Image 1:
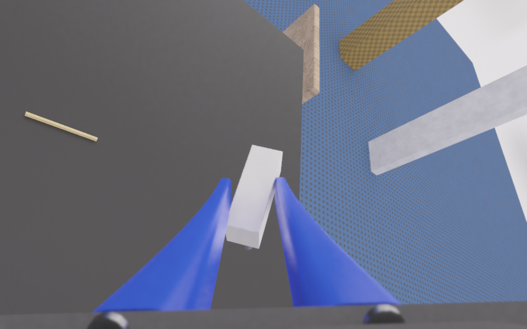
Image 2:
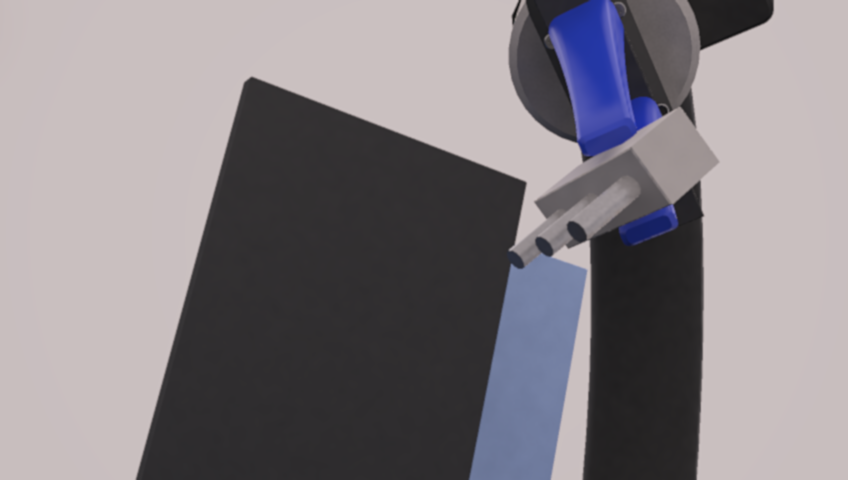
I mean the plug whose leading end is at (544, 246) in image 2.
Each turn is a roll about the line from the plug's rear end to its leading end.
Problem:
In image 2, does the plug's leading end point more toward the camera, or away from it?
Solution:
toward

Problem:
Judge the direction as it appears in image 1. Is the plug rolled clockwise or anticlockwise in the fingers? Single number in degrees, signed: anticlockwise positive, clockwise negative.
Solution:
-16.3

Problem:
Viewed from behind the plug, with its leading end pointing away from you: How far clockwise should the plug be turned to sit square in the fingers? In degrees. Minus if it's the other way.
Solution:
-16.3

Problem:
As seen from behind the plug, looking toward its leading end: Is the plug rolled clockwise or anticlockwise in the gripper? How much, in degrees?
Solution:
16.3° clockwise

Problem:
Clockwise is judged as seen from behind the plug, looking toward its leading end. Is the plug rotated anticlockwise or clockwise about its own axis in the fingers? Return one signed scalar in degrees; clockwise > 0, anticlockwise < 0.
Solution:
16.3
